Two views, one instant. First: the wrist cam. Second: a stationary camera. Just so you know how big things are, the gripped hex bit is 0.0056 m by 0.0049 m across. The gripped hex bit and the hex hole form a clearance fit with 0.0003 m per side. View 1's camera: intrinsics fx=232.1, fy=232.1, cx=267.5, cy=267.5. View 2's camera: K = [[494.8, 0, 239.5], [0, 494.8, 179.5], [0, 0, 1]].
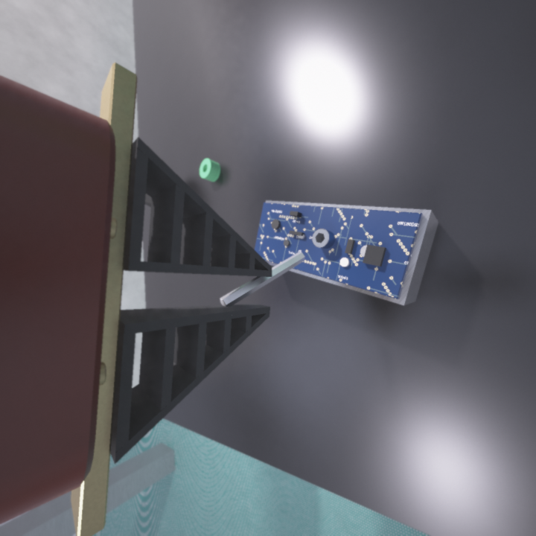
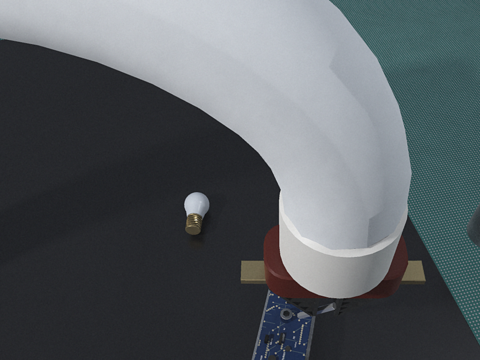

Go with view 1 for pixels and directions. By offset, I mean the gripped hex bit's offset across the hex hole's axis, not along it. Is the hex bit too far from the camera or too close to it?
Too far from the camera, by 3.5 mm.
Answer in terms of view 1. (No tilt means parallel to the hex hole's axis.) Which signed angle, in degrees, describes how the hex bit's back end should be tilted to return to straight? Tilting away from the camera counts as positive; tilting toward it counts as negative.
-9°
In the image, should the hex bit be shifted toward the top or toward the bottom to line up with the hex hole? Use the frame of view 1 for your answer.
Toward the top
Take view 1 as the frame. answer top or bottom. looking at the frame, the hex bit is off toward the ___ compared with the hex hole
bottom
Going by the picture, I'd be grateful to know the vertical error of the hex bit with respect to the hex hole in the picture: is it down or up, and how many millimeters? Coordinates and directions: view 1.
Down, 11.9 mm
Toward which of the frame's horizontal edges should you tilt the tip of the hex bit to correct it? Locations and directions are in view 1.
Toward the bottom edge
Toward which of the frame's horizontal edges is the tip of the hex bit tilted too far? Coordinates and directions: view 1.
Toward the top edge
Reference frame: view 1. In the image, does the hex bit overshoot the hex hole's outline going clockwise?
No.
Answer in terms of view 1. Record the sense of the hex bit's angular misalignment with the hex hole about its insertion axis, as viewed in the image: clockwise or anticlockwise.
anticlockwise
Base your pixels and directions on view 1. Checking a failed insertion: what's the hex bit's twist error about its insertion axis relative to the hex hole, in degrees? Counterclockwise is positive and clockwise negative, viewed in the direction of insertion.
12°
